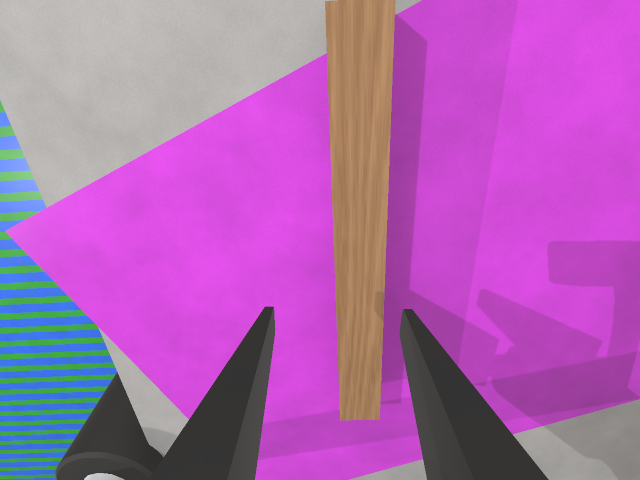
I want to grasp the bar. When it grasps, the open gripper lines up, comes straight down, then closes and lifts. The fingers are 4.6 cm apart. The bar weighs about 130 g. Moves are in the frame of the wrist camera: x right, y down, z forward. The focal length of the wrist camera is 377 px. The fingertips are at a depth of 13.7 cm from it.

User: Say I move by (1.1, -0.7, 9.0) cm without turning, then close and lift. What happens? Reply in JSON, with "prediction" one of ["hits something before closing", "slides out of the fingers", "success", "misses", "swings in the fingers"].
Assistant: {"prediction": "success"}
